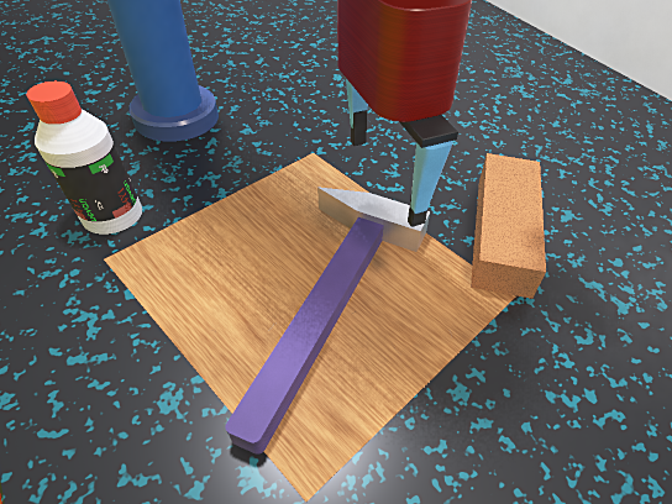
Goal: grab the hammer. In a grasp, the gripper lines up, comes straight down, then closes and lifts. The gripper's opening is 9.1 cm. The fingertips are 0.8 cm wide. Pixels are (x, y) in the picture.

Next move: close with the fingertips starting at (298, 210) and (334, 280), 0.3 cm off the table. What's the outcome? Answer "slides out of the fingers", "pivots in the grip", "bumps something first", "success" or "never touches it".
bumps something first
